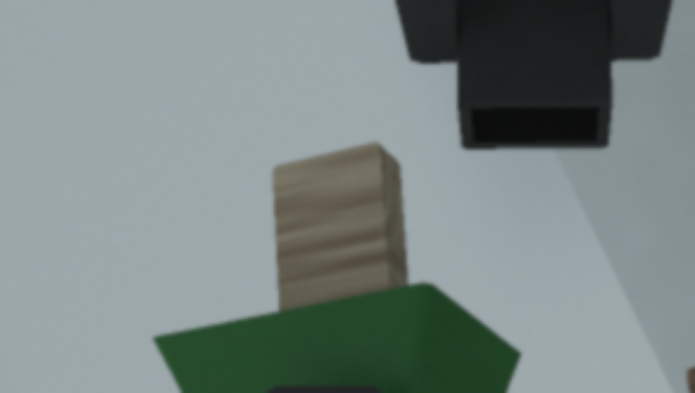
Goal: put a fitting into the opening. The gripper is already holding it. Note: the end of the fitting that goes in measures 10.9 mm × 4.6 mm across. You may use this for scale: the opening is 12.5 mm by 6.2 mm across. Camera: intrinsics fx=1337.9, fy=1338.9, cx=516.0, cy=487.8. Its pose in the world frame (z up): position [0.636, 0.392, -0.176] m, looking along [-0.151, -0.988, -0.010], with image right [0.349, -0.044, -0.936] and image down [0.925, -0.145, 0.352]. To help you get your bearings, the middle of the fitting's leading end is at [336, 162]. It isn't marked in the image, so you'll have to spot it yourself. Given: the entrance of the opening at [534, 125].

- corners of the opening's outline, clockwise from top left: [470, 108], [599, 106], [596, 141], [473, 142]
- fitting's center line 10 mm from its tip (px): [342, 264]
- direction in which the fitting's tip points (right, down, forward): [-0.08, -0.98, 0.19]
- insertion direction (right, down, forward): [0.00, -0.95, 0.30]
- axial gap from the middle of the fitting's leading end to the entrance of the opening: 8 mm
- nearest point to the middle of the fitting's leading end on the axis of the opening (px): [535, 193]
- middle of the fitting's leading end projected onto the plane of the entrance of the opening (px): [339, 92]
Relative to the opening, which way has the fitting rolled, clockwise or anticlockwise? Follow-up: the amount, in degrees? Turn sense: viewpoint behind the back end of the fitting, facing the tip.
19 degrees anticlockwise
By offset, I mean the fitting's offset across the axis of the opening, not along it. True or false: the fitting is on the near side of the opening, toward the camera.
True
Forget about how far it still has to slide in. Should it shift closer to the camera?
No
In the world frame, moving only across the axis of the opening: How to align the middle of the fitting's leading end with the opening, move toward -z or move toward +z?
-z
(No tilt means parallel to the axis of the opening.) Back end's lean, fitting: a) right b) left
a
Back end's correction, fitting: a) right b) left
b
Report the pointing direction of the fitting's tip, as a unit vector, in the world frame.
[-0.96, -0.05, -0.27]
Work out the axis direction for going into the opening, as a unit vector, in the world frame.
[-0.93, -0.16, -0.34]
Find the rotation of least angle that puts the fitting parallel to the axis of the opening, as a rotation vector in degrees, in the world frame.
[-2, -4, 6]
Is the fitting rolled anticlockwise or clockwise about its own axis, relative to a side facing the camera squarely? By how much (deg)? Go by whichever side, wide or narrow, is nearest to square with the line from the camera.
25 degrees anticlockwise
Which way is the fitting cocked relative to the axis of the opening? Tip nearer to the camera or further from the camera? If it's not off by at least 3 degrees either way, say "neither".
nearer
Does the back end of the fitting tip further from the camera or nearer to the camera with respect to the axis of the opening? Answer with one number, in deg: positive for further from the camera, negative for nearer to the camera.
6
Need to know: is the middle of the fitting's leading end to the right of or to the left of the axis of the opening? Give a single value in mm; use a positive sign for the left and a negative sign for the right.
19
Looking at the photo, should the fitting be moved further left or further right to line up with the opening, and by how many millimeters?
Further right, 19 mm
